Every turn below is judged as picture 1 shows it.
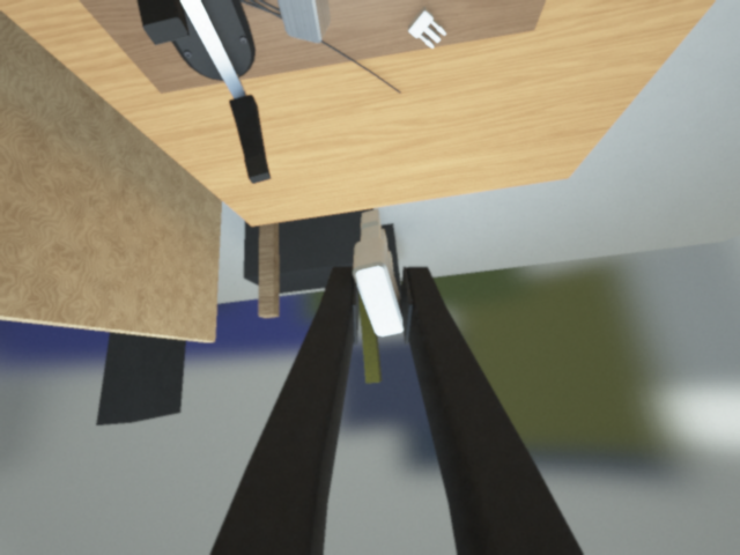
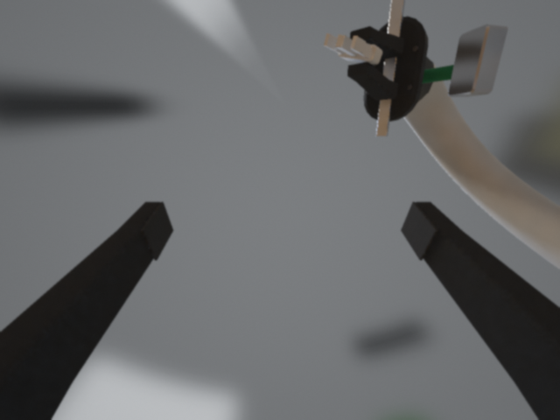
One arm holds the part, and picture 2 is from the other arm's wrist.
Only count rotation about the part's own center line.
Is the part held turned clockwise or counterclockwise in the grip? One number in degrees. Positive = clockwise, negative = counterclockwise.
-16
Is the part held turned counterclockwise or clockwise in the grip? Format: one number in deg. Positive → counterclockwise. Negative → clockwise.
16
